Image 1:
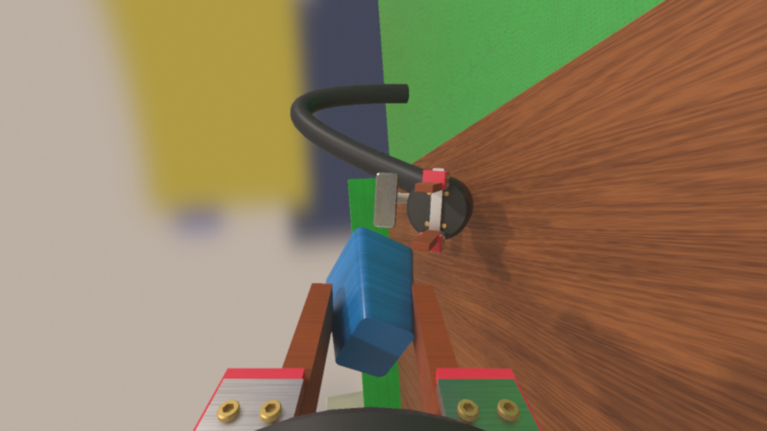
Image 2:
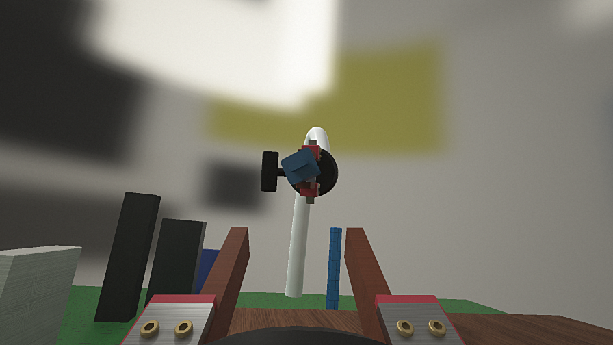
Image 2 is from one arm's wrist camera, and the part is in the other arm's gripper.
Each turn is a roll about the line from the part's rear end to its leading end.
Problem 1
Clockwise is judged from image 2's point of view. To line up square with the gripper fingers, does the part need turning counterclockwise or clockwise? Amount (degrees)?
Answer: clockwise, 27°
